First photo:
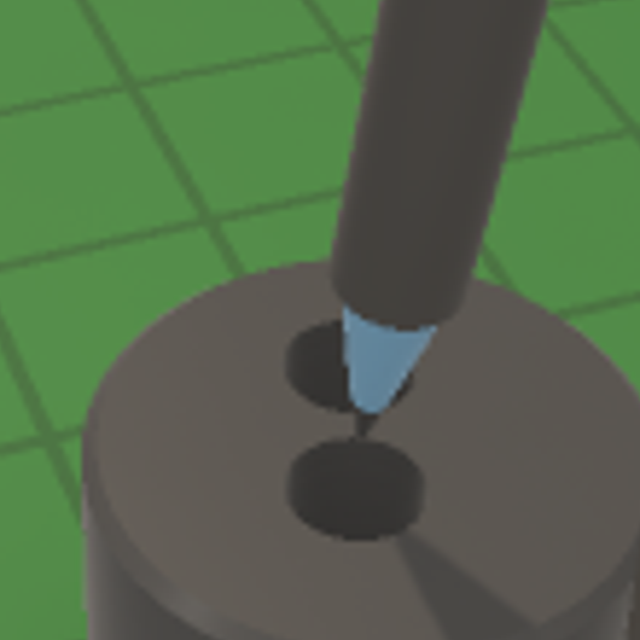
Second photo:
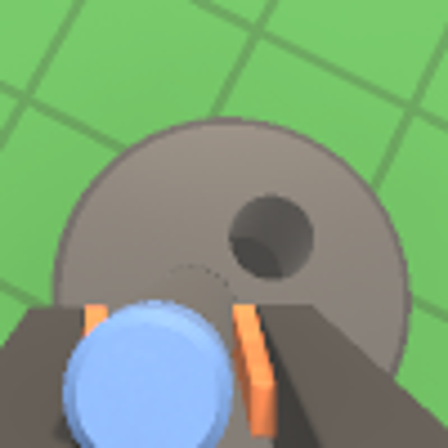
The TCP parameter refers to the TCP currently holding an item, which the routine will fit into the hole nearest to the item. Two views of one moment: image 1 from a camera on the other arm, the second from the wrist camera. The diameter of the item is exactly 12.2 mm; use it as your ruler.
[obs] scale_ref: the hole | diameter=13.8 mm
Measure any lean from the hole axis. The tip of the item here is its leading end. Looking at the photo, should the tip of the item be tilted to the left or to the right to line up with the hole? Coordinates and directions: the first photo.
To the right.
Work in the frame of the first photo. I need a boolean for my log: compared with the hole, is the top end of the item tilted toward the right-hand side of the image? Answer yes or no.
yes
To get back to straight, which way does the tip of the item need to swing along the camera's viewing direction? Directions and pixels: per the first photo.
Toward the camera
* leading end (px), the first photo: [361, 432]
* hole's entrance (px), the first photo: [356, 488]
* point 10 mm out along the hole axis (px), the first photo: [363, 413]
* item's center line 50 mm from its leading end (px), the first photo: [447, 70]
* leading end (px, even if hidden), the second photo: [196, 302]
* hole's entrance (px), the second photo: [192, 308]
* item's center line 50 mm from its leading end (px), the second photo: [185, 323]
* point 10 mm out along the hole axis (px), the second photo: [198, 300]
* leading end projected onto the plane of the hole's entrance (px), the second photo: [192, 308]
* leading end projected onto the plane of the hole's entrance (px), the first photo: [356, 488]
